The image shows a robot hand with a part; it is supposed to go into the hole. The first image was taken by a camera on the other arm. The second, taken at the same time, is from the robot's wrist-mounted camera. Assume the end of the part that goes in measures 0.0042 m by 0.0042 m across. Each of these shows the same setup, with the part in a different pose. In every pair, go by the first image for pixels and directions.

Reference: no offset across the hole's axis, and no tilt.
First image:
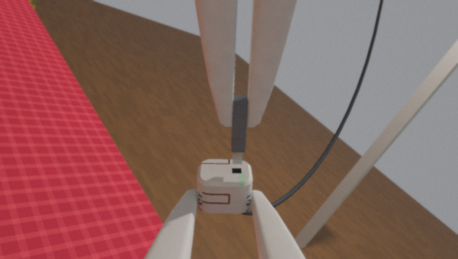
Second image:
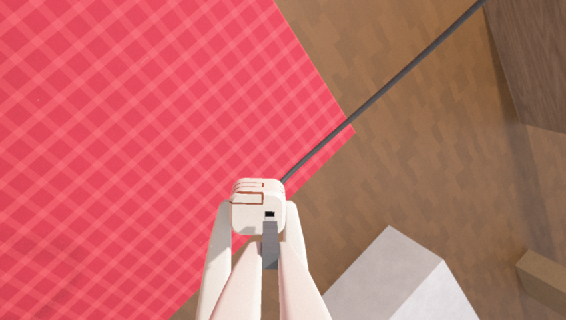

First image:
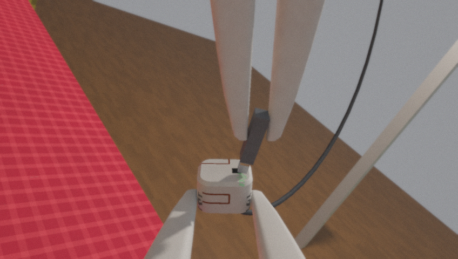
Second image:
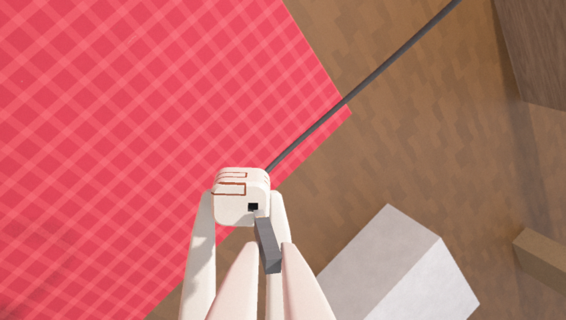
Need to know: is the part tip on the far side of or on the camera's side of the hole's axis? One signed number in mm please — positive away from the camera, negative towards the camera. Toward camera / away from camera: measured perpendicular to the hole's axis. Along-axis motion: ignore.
-2

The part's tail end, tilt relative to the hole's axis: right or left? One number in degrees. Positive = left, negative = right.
-13

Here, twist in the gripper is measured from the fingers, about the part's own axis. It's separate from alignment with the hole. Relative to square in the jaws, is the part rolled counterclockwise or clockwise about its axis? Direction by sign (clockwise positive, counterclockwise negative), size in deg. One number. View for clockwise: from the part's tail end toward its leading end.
+3

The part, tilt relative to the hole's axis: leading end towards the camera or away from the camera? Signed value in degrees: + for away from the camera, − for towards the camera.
+8
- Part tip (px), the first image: (242, 170)
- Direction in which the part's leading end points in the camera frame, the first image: [-0.23, 0.80, 0.56]

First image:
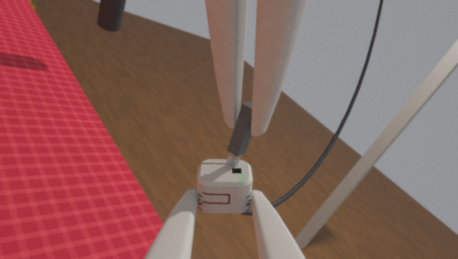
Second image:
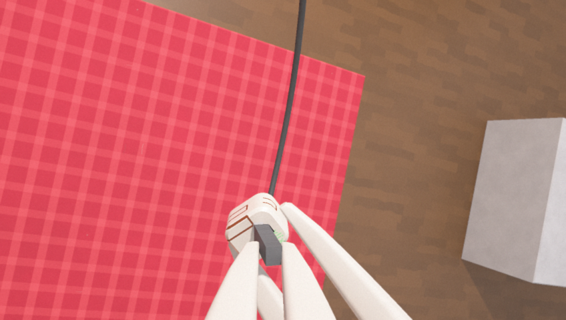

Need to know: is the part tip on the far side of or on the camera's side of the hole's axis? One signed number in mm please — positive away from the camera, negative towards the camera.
+4

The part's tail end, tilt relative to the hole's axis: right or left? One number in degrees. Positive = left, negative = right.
-14

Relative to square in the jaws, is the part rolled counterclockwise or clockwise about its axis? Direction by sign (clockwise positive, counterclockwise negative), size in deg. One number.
-1
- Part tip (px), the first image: (231, 164)
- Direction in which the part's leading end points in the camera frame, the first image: [-0.27, 0.86, 0.43]

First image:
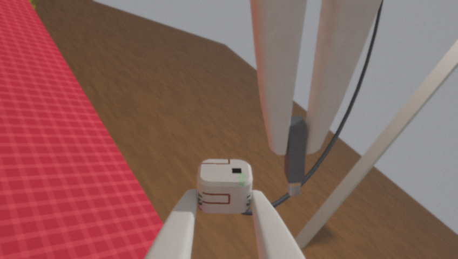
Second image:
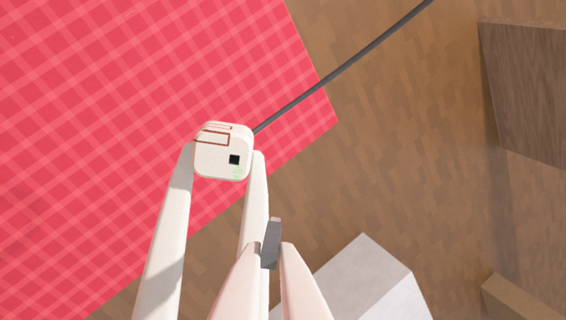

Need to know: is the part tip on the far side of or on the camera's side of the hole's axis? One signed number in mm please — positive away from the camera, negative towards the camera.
-19

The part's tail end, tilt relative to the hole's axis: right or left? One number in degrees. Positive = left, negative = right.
+6

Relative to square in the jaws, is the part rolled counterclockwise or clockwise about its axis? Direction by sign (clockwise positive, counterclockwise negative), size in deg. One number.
+4

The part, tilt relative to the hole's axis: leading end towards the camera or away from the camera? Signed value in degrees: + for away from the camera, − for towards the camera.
+1
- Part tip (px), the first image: (293, 192)
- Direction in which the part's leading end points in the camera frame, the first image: [0.07, 0.90, 0.44]

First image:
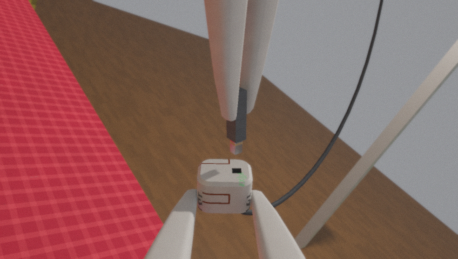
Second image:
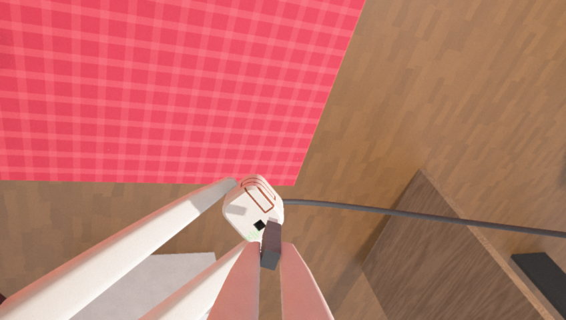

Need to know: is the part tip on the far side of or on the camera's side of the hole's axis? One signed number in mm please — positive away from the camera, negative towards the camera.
+7

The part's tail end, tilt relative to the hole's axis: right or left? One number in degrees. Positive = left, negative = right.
+2

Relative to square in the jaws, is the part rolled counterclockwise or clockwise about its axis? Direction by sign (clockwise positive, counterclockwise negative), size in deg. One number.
+16

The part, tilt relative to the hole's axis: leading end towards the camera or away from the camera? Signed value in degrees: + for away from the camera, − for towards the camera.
0
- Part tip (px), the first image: (236, 151)
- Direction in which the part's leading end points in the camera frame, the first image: [0.01, 0.90, 0.44]

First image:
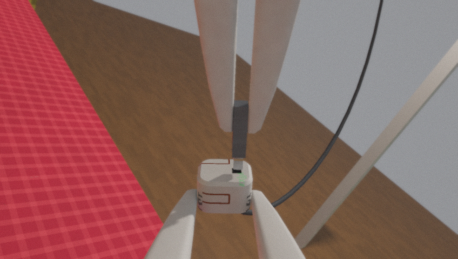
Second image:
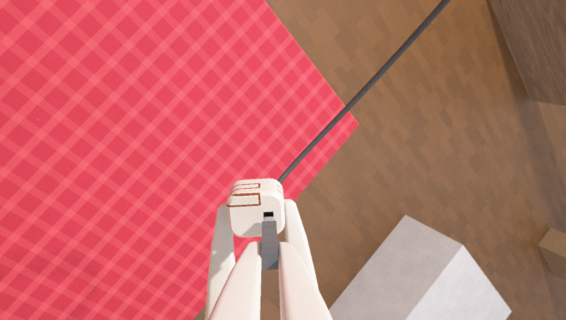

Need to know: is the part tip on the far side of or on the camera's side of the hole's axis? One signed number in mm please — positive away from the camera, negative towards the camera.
-1

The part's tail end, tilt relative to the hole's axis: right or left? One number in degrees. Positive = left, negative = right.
0

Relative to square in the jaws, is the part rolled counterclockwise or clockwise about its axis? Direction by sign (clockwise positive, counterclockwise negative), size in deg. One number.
-4

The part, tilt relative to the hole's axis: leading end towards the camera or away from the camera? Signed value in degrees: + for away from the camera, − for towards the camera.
0
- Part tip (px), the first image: (237, 167)
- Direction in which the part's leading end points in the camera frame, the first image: [-0.03, 0.90, 0.44]
